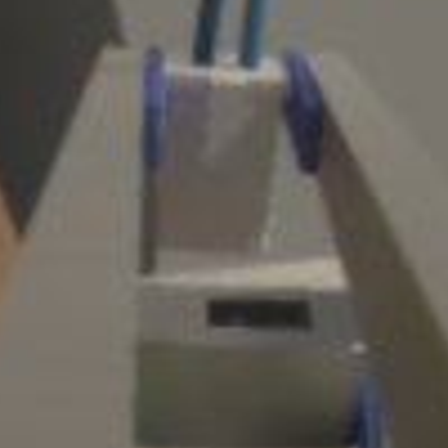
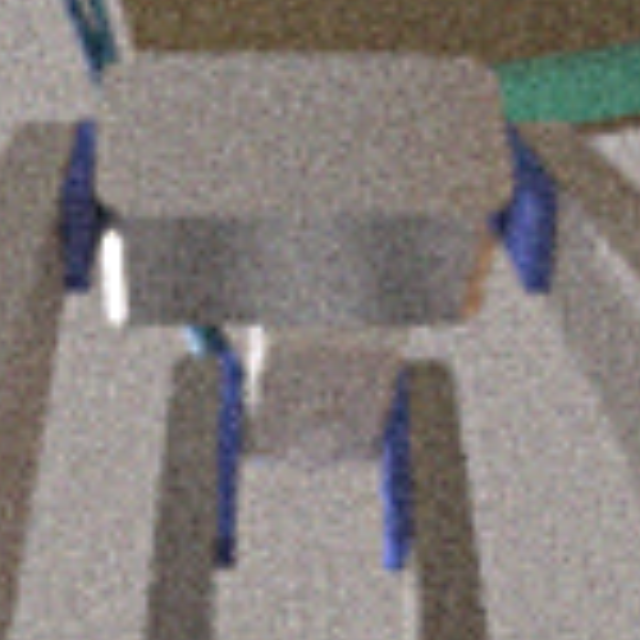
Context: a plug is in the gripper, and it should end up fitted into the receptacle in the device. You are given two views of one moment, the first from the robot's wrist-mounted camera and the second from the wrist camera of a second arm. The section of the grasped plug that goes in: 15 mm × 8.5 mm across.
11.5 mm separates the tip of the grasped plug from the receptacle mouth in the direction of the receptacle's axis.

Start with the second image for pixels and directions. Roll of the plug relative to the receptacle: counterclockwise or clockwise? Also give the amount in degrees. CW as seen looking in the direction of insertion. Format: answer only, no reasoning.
Counterclockwise, 2 degrees
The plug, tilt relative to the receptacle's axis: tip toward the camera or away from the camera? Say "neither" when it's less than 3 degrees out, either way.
neither
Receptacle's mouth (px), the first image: (258, 313)
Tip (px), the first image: (210, 239)
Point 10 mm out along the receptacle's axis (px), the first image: (263, 250)
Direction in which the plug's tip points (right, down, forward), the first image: [-0.07, 0.94, 0.32]
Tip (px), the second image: (332, 310)
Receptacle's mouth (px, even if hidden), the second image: (265, 245)
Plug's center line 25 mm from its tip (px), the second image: (309, 429)
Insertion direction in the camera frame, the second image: [0.00, -0.60, -0.80]
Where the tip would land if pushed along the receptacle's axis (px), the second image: (341, 246)
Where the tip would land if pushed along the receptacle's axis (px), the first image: (207, 312)
